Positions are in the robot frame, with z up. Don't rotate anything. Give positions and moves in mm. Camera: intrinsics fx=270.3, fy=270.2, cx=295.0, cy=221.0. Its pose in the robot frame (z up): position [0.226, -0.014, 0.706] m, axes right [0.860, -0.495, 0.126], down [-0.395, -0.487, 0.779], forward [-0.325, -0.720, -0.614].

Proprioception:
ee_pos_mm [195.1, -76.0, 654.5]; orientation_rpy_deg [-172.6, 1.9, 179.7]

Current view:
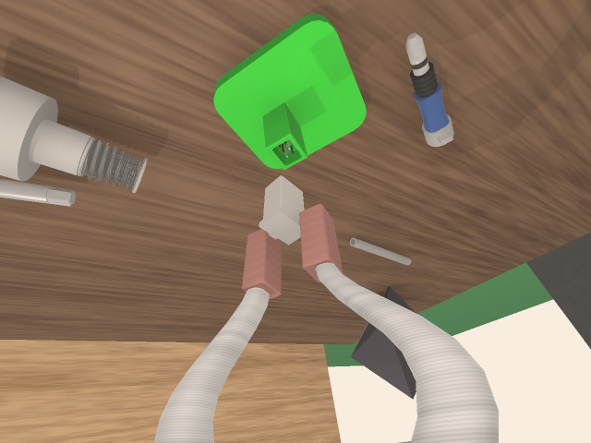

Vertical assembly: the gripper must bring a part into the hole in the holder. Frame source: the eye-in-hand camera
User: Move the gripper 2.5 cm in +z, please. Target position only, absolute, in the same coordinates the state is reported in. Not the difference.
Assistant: [195.1, -76.0, 679.5]
